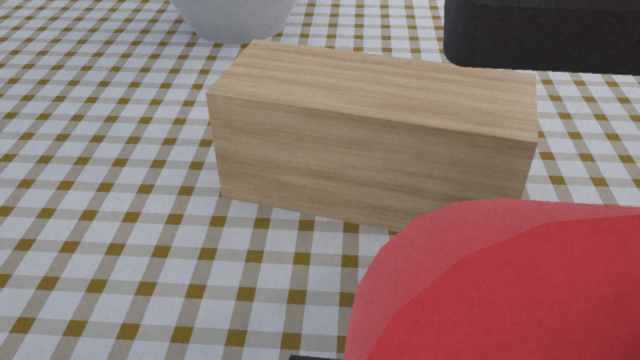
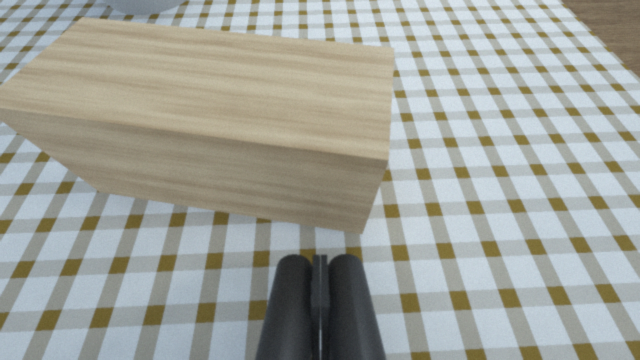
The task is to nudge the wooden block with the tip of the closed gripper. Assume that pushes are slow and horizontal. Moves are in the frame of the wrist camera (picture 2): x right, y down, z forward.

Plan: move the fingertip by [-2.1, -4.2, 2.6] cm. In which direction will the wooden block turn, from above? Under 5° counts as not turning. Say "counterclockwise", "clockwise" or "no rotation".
counterclockwise
